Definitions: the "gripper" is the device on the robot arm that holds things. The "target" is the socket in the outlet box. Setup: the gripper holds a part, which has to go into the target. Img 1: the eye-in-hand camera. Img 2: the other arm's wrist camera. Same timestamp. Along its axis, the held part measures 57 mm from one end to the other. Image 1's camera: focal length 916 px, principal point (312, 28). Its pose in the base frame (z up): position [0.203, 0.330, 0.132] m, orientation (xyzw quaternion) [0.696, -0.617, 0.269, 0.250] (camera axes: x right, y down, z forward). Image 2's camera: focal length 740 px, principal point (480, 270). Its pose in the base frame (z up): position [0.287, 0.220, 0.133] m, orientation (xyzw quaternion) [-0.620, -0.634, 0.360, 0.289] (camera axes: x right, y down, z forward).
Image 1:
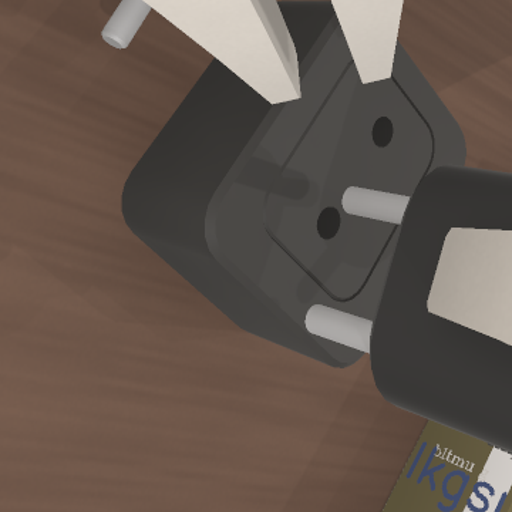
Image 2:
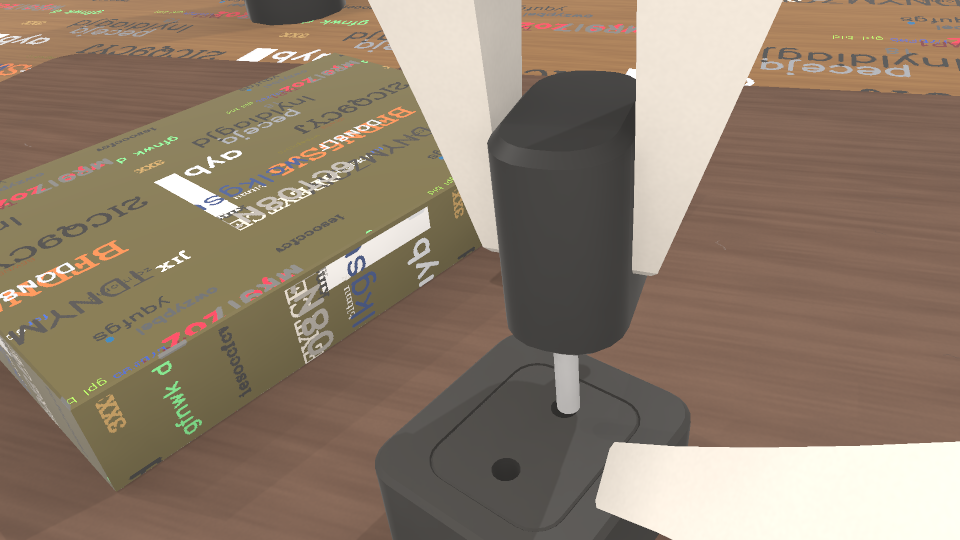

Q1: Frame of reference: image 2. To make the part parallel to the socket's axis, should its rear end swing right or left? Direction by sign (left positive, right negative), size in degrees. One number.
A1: -1
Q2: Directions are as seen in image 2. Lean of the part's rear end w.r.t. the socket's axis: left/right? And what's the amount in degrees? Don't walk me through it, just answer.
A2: 1° left
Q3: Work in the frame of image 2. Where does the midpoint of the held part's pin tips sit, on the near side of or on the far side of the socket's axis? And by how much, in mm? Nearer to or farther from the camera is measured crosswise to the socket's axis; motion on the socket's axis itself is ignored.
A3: 12 mm to the far side
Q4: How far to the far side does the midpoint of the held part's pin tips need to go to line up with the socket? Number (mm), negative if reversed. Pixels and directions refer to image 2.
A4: -12
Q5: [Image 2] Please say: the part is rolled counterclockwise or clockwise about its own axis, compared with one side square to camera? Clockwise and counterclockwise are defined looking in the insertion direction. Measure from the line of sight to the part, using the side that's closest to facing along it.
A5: Clockwise
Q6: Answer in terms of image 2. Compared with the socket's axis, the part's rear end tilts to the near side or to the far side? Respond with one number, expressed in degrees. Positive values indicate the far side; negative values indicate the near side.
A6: -1
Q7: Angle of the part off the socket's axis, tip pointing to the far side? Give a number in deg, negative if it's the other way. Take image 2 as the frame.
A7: 1
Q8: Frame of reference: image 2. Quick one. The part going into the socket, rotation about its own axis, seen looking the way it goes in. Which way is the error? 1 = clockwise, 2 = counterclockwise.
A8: 2
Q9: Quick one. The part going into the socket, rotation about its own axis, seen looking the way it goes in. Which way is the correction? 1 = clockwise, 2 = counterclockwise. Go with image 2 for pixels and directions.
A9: 1
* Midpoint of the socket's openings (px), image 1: (356, 176)
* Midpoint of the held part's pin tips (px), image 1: (331, 257)
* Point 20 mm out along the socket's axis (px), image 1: (450, 193)
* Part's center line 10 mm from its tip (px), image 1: (379, 270)
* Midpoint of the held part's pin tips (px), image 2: (581, 373)
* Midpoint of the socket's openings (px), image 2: (536, 437)
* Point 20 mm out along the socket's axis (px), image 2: (532, 359)
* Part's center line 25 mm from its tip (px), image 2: (578, 273)
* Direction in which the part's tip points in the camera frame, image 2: [0.11, 0.81, 0.58]
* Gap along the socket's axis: 5 mm
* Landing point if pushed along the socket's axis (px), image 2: (582, 391)
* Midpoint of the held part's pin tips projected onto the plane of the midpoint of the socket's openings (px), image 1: (309, 251)
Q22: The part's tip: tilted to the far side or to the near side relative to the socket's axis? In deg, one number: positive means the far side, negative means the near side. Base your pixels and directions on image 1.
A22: -1
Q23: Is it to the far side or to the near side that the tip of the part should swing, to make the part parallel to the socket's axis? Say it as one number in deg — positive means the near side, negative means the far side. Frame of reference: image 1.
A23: -1
